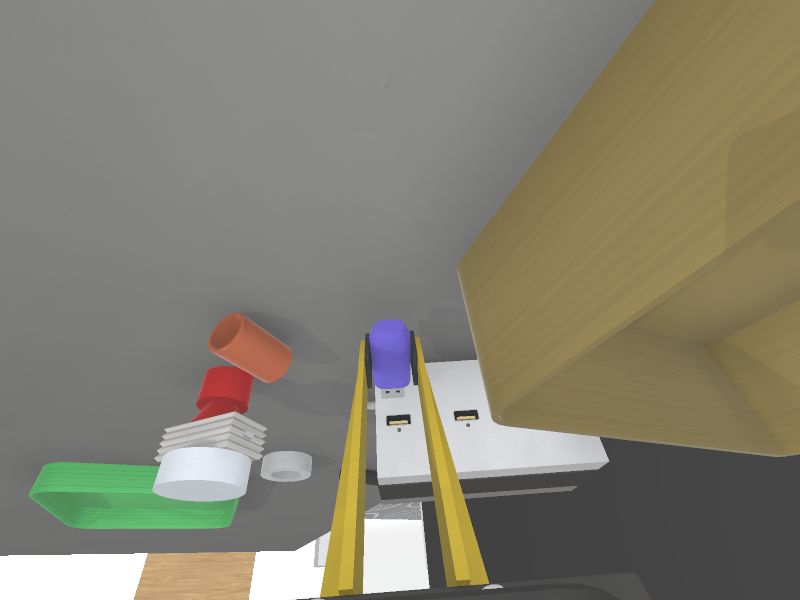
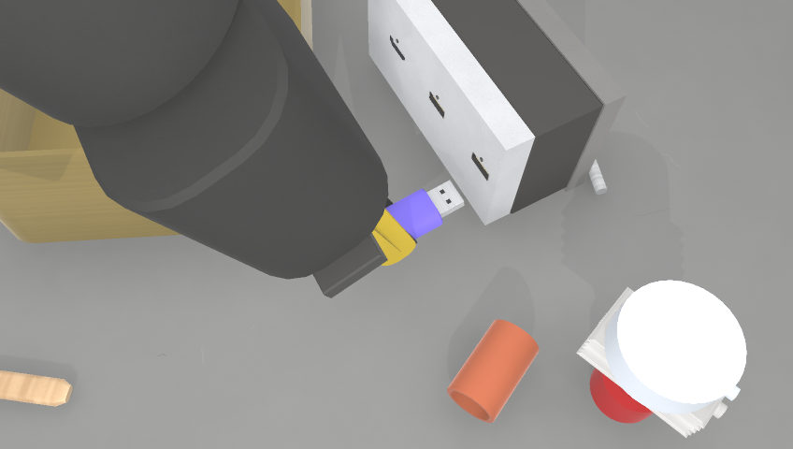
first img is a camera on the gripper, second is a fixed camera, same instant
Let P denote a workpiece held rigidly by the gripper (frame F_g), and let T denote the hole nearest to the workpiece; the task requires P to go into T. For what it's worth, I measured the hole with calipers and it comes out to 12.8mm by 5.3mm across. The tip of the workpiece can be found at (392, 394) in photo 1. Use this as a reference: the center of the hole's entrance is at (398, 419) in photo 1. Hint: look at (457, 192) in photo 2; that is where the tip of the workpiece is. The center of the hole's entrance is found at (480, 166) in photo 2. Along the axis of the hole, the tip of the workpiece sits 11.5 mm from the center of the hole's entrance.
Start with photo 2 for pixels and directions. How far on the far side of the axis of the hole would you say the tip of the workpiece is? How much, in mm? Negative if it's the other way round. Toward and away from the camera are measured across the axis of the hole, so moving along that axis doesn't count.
7.4
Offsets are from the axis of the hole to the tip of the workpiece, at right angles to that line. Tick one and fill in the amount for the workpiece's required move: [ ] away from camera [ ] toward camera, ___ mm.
Toward camera, 7.4 mm
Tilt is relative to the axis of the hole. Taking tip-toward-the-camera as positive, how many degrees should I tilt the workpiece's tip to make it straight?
-8 degrees
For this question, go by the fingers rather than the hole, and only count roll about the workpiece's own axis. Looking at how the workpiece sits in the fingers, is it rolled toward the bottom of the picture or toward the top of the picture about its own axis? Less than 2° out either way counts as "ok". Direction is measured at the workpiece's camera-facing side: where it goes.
ok
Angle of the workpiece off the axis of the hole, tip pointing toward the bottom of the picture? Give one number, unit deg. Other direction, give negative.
-3
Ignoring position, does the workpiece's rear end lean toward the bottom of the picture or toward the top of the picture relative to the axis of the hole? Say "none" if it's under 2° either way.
Down
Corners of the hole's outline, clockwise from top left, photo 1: (386, 415), (410, 414), (410, 423), (386, 425)
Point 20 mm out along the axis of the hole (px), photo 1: (397, 403)
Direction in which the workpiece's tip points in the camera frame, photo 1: [0.02, 0.75, 0.66]
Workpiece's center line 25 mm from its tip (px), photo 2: (406, 220)
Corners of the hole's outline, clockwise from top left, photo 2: (472, 151), (489, 174), (487, 181), (471, 158)
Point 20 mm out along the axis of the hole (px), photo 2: (439, 185)
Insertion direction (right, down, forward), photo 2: [0.88, -0.42, 0.24]
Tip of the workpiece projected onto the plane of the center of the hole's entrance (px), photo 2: (480, 181)
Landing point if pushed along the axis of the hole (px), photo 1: (393, 403)
